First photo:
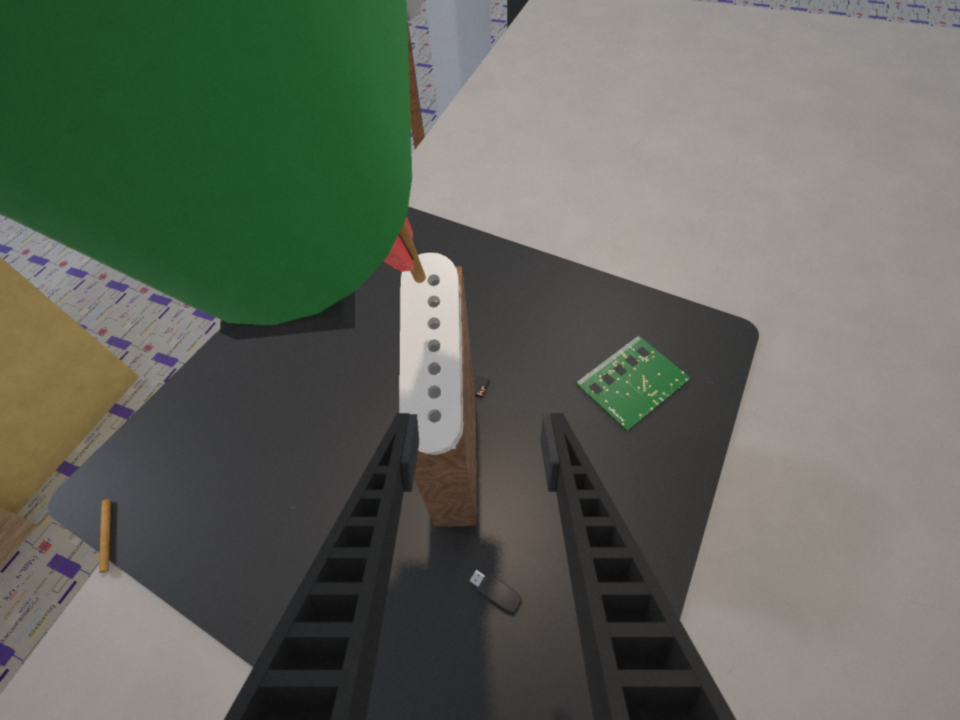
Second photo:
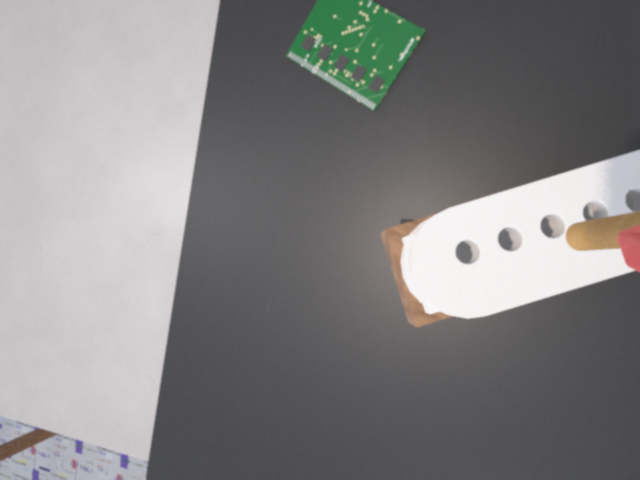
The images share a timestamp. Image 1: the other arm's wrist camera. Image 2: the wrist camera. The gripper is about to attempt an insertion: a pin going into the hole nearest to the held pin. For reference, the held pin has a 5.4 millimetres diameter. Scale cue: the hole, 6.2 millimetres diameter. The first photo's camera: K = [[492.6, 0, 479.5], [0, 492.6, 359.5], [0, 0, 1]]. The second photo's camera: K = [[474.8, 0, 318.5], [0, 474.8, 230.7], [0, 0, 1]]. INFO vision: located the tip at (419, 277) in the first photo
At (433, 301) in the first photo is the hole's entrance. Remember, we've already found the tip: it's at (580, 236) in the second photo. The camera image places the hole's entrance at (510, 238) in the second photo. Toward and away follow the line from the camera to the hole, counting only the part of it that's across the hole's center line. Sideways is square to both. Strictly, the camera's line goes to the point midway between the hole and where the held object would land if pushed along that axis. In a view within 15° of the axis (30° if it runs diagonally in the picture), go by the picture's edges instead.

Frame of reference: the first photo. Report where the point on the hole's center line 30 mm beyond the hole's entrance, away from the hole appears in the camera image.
(425, 276)
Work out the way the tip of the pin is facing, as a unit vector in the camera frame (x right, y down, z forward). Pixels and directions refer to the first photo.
[0.05, 0.24, 0.97]
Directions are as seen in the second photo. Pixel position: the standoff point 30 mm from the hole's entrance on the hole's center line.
(569, 227)
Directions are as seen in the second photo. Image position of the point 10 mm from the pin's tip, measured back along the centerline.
(611, 232)
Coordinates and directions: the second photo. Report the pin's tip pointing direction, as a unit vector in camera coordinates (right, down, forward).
[0.03, 0.08, 1.00]
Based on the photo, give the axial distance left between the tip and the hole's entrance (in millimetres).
31.2
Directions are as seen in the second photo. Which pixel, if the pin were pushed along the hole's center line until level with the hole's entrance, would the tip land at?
(516, 246)
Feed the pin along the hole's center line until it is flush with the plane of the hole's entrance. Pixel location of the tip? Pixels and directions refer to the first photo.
(429, 303)
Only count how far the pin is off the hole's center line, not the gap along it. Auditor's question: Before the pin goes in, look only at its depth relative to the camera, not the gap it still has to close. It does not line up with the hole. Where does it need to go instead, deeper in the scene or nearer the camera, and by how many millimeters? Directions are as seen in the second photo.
Nearer the camera, 0.9 mm
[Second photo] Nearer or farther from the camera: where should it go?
nearer
